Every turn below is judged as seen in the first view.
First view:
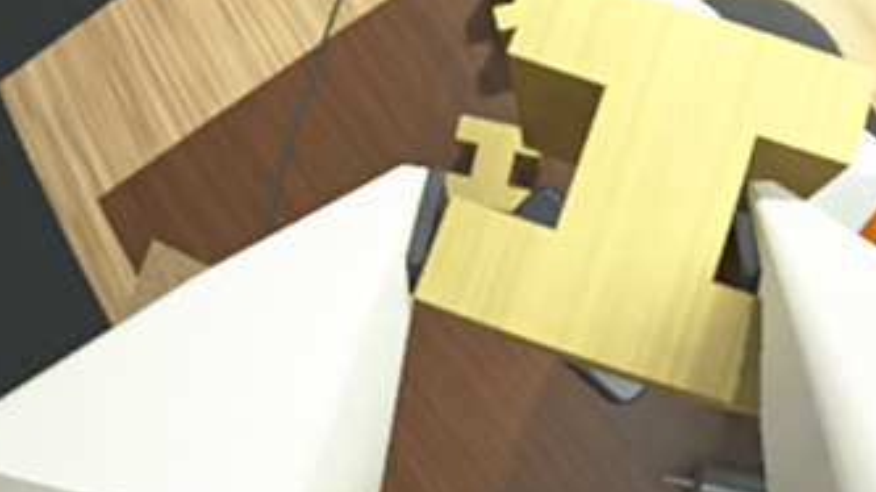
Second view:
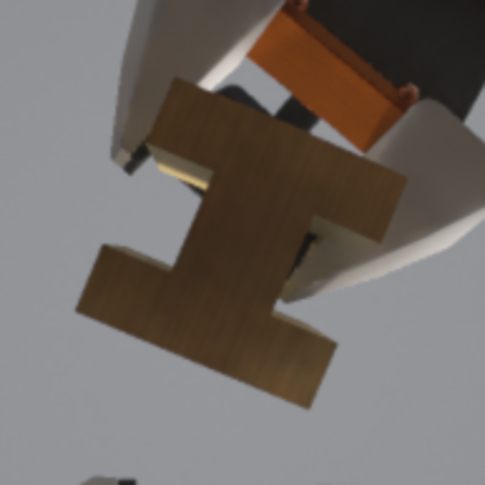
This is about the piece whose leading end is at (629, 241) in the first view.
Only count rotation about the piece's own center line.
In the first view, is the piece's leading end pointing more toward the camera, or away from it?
away
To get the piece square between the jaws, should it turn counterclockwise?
yes
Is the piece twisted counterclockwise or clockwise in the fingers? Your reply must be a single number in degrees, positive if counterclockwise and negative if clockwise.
-17
